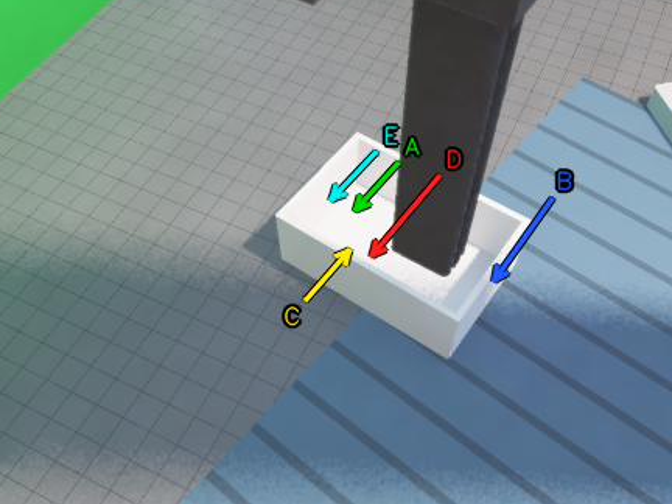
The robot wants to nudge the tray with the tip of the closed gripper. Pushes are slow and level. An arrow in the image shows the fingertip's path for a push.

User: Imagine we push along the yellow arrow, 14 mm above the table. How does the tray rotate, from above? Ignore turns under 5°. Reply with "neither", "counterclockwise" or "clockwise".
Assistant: clockwise
